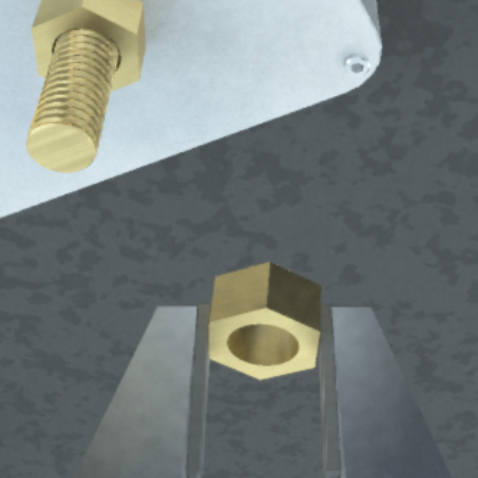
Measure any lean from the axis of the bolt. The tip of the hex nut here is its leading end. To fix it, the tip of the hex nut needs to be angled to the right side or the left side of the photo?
It needs to be angled to the left side.
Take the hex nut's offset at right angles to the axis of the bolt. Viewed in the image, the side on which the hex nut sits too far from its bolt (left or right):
Right
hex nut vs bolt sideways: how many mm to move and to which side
32 mm, left
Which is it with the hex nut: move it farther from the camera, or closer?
Move it closer to the camera, 23 mm.
